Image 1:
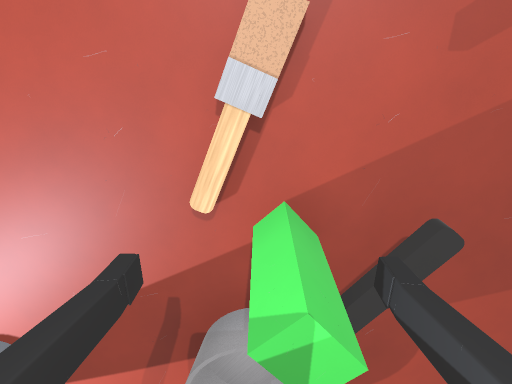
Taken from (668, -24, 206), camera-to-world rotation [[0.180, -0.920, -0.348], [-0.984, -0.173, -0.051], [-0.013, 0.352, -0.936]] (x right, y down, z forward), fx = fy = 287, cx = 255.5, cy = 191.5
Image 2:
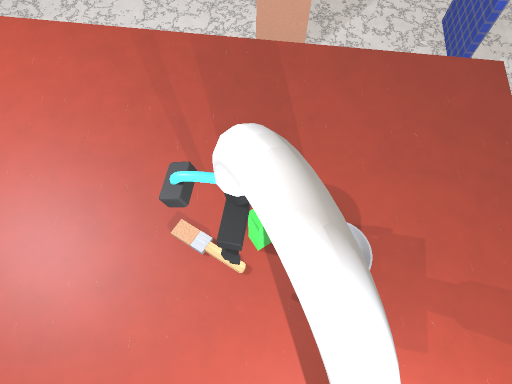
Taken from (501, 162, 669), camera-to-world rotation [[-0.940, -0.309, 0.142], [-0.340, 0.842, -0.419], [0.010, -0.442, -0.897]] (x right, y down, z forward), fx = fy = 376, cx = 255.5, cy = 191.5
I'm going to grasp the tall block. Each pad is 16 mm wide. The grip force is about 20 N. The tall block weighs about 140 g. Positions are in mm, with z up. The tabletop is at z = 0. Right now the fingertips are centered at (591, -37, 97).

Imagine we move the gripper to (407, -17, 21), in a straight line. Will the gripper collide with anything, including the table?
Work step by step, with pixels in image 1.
Path of the gripper's tip: (258, 270) to (200, 381)
Height above the table: 97 mm to 21 mm
After 30 mm, a finger hits the tall block at (351, 334).
Answer: Yes.
